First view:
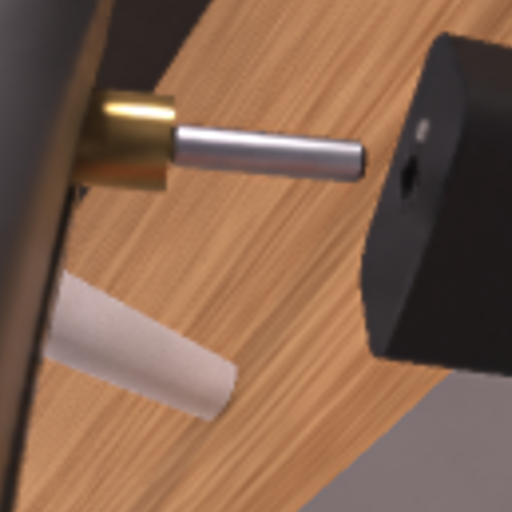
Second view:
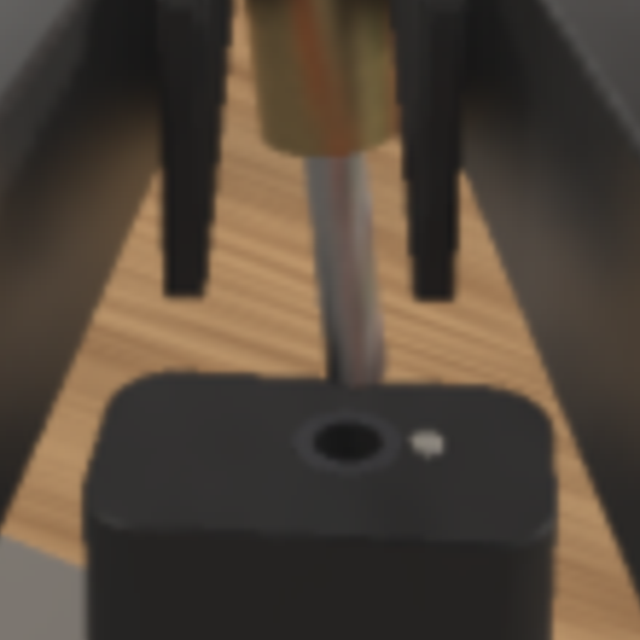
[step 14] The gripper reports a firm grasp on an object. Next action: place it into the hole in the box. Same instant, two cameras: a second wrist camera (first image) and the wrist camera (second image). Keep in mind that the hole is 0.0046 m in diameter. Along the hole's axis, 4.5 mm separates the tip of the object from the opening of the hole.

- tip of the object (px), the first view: (363,162)
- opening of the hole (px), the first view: (409,177)
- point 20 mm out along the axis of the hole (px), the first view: (199,138)
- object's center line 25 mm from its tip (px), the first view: (94,137)
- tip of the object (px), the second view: (357,379)
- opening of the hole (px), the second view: (347,442)
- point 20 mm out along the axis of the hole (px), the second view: (352,162)
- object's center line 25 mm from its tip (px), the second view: (320,19)
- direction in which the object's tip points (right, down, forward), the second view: [0.09, 0.94, 0.33]
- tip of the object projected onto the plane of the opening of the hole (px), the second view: (356,440)
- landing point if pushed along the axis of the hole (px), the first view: (410,171)
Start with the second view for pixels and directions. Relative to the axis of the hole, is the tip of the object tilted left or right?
right
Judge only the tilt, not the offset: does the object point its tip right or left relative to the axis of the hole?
right
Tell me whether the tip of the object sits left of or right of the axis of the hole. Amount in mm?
right, 1 mm
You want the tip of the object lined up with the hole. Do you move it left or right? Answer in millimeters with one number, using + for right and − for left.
-1
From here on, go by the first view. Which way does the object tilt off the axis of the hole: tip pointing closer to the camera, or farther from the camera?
closer
